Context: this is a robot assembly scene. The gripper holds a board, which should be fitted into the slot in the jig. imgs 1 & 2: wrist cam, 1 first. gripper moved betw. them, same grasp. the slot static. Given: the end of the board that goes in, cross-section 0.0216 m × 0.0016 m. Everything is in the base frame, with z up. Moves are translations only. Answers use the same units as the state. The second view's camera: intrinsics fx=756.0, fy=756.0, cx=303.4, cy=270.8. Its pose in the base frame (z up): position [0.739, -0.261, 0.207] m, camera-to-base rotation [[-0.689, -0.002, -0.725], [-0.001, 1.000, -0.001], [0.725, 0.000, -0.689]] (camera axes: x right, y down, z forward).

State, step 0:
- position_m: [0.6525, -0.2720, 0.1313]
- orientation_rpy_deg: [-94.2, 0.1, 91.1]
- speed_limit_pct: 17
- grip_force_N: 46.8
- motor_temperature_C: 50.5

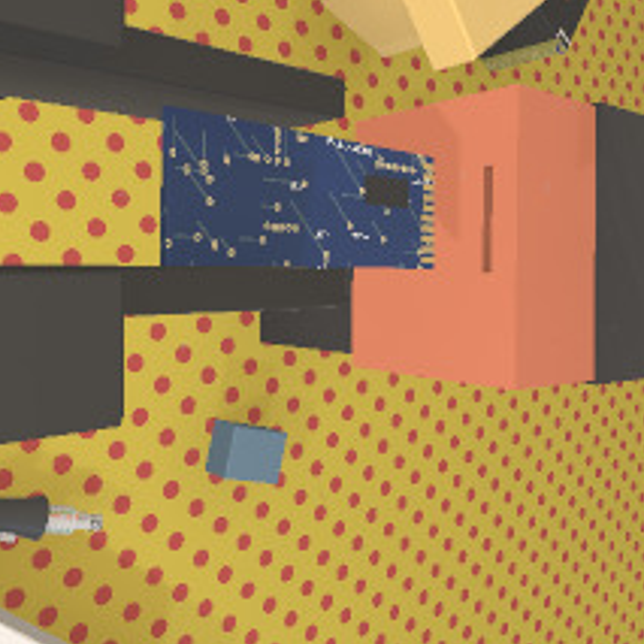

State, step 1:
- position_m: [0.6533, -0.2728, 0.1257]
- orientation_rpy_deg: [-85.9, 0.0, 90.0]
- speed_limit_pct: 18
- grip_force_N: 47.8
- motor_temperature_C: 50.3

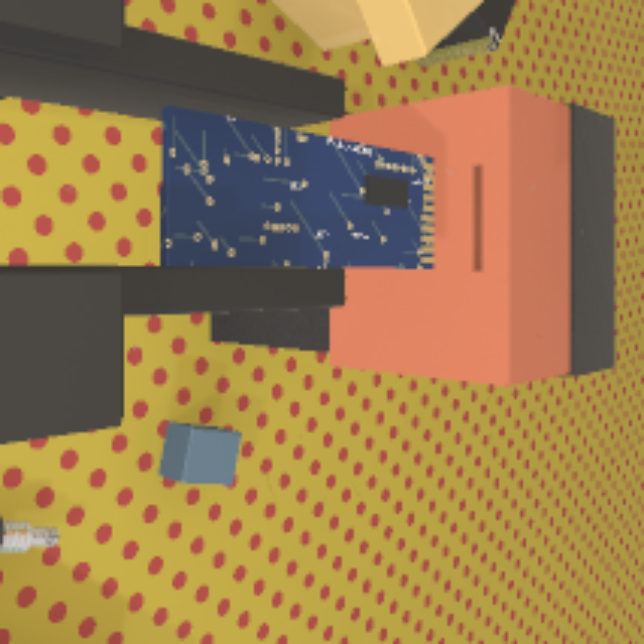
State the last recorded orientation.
[-85.9, 0.0, 90.0]
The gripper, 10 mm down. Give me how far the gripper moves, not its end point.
[0.0000, 0.0000, -0.0100]
